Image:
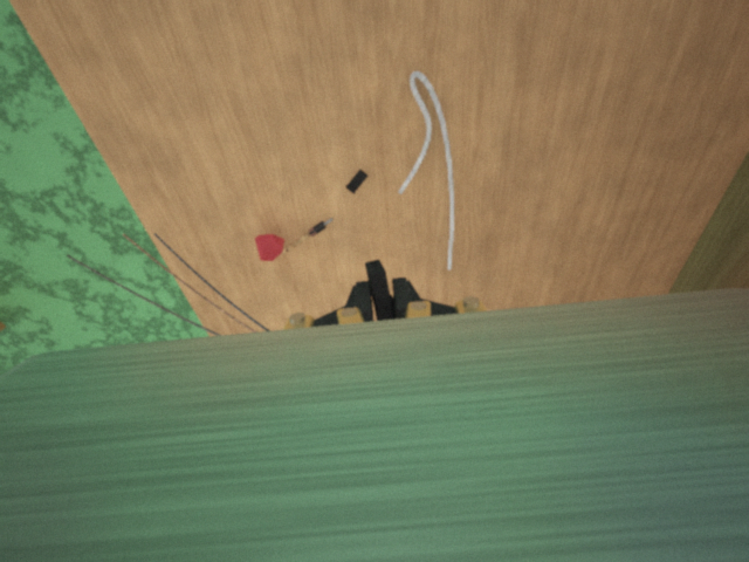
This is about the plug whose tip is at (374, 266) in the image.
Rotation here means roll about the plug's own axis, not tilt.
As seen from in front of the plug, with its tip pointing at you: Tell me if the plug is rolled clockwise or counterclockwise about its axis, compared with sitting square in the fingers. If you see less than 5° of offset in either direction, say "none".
Counterclockwise
